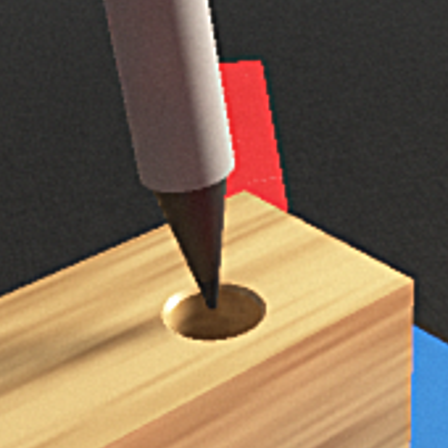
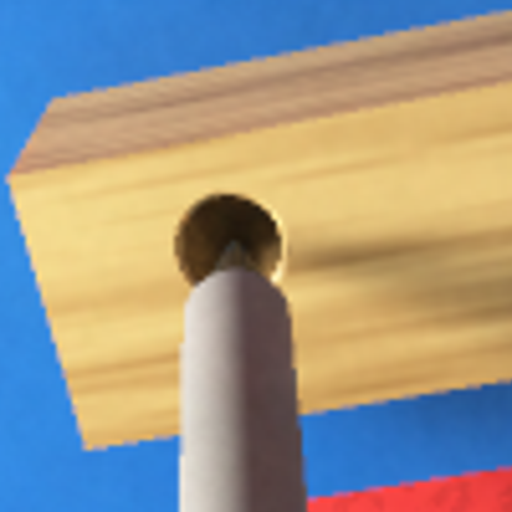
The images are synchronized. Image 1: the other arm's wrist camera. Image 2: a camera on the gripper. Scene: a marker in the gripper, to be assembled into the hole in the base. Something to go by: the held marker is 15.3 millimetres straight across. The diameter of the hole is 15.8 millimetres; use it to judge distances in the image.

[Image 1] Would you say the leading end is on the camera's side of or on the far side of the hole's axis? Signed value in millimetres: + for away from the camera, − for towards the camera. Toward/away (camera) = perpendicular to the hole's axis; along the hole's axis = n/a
-1
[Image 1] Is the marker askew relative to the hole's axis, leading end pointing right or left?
right
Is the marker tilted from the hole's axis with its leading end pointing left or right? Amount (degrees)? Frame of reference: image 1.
right, 6 degrees
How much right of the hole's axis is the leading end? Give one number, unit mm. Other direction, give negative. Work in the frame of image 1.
0
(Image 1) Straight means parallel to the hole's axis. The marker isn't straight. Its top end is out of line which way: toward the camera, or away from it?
away
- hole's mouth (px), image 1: [214, 310]
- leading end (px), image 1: [212, 307]
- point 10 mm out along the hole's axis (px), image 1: [211, 260]
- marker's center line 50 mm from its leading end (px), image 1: [161, 29]
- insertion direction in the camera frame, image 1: [0.02, 0.87, 0.49]
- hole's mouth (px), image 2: [231, 247]
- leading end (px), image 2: [234, 245]
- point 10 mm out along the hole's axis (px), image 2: [226, 270]
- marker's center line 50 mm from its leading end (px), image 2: [240, 400]
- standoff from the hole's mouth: 1 mm
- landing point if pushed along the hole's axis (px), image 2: [235, 242]
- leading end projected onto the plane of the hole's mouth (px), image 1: [213, 314]
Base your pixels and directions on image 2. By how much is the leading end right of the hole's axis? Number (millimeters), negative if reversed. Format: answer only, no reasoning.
0
